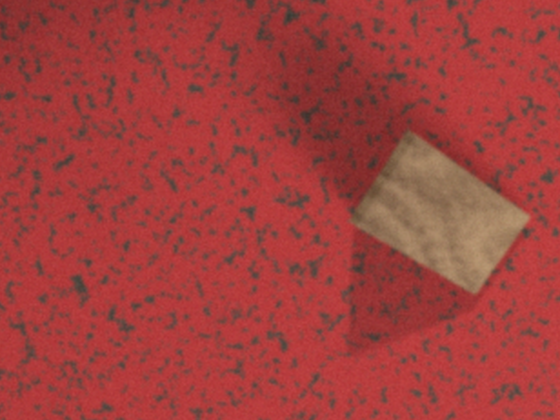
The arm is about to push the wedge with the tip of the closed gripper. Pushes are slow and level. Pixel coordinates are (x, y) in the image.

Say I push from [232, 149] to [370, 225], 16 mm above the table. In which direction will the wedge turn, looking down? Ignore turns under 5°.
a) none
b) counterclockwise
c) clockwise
b
